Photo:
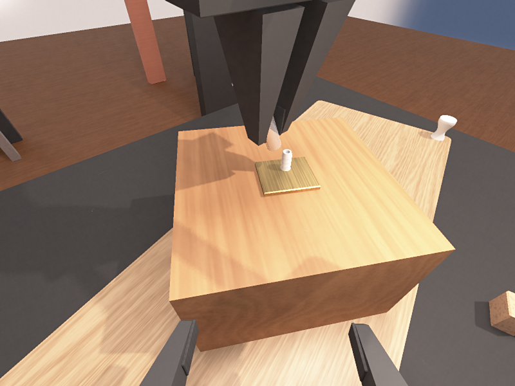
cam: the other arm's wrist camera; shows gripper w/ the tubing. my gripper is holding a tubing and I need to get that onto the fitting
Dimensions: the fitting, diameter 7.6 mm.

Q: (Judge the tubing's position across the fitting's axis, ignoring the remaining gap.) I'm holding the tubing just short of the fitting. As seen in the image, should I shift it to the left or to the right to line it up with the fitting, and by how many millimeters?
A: To the right, 9.5 mm
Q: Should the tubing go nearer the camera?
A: Yes
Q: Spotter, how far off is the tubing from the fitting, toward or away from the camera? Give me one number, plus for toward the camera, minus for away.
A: -2.6 mm
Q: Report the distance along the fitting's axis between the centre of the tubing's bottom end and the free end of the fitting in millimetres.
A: 1.7 mm
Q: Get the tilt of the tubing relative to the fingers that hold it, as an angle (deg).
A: 22
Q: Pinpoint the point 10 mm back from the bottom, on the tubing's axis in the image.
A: (270, 134)
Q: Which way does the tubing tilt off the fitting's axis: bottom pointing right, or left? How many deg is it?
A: 18° right
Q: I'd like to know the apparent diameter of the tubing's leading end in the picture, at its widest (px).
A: 15
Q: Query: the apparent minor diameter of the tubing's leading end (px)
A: 8
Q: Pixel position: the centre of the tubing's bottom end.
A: (274, 146)
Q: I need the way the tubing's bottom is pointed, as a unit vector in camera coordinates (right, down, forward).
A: [0.30, 0.68, 0.67]
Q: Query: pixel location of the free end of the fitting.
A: (287, 151)
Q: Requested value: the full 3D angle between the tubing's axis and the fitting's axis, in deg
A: 18
